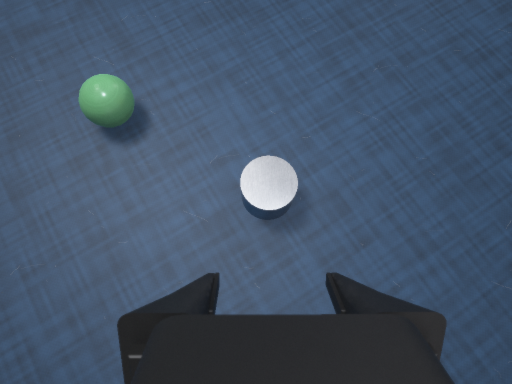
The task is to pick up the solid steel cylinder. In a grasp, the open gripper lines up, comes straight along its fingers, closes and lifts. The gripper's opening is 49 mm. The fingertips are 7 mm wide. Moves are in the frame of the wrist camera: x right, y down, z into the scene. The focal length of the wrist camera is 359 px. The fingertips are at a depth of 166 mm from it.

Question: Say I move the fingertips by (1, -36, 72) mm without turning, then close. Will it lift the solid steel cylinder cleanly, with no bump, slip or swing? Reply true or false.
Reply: false
